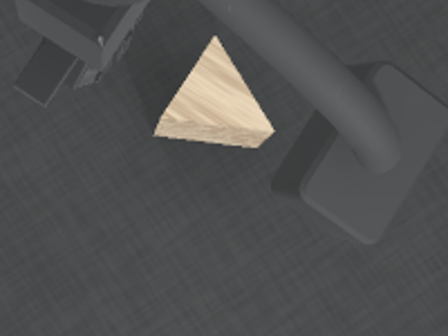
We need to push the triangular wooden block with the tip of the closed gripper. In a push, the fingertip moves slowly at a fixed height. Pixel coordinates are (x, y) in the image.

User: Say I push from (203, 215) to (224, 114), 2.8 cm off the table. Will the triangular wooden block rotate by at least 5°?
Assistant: Yes.
